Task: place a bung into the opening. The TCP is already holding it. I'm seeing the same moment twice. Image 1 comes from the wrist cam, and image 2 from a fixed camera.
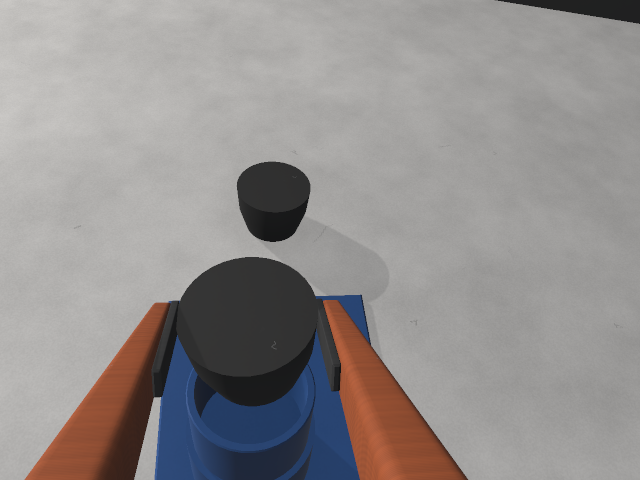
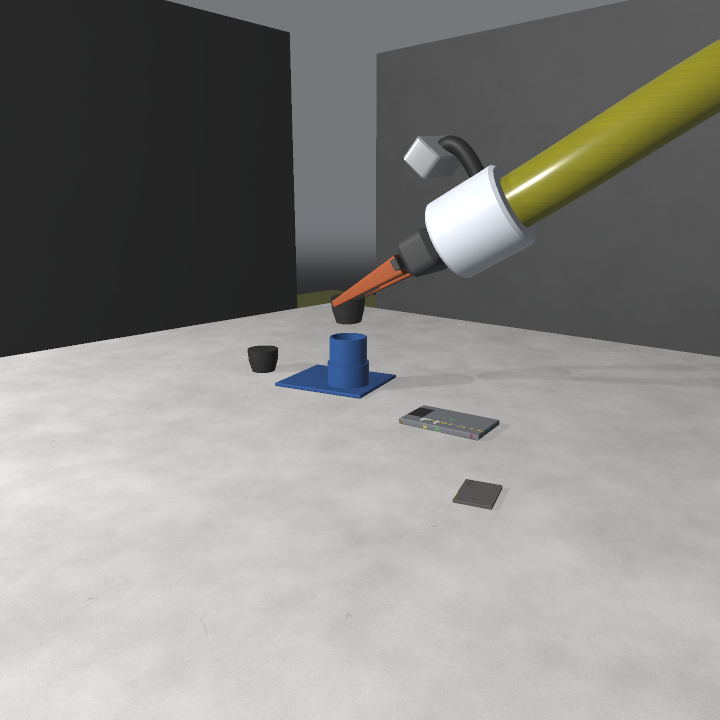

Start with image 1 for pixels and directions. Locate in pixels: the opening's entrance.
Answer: [251, 388]

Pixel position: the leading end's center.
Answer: [255, 362]

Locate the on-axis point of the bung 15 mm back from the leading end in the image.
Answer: [250, 332]

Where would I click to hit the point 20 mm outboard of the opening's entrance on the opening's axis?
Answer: [251, 352]

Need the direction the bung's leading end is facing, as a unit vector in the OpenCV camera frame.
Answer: [-0.01, 0.65, 0.76]

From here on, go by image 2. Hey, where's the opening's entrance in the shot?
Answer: [348, 336]

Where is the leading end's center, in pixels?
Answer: [348, 321]

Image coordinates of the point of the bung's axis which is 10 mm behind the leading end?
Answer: [348, 311]

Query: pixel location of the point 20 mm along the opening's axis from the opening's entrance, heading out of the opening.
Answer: [348, 316]

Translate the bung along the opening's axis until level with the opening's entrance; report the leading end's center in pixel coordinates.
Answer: [348, 336]

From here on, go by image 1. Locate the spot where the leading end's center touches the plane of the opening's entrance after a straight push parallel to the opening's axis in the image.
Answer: [255, 389]

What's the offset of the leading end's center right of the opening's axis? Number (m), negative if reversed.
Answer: 0.0010

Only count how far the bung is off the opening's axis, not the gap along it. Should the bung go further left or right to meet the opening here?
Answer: left

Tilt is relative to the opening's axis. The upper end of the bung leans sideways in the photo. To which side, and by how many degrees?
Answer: Left, 5°

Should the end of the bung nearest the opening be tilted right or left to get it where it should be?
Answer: left
